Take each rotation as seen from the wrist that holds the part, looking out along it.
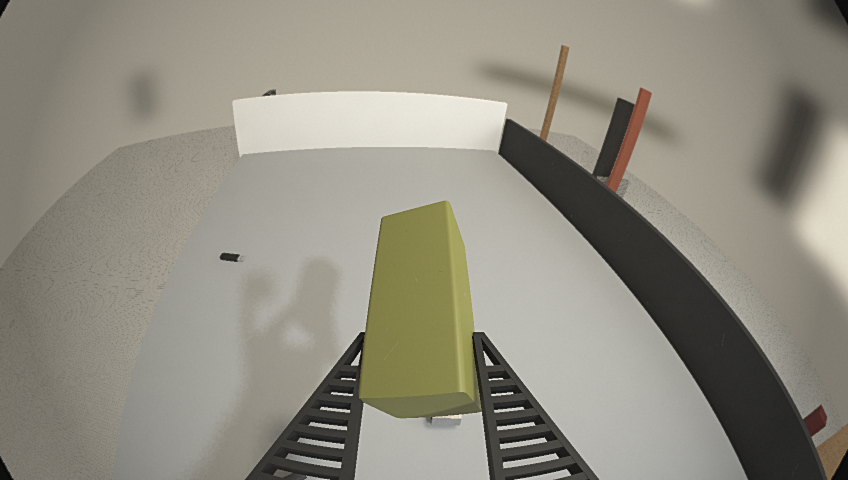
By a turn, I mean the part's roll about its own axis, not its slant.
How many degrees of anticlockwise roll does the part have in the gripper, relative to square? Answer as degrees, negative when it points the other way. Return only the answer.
19
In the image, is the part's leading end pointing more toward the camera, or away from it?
away
